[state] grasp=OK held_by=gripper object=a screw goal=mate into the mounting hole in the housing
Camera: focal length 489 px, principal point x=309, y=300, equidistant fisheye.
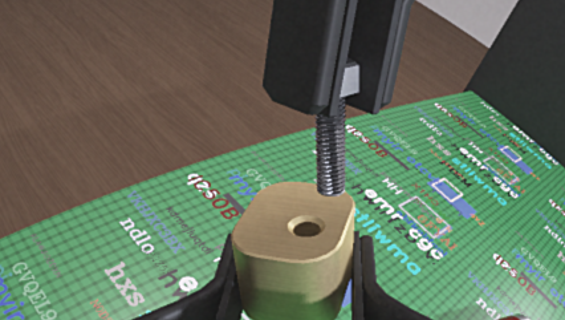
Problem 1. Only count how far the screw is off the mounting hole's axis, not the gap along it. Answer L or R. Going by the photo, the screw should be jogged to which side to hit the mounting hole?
L

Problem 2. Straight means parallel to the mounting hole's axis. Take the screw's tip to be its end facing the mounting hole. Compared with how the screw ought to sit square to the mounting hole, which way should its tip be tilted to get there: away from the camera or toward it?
Away from the camera

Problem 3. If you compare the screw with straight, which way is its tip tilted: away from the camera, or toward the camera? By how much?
Toward the camera, 4 degrees

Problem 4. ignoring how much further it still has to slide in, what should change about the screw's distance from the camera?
make it farther

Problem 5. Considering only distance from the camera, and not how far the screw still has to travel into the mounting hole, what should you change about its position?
Move it farther from the camera
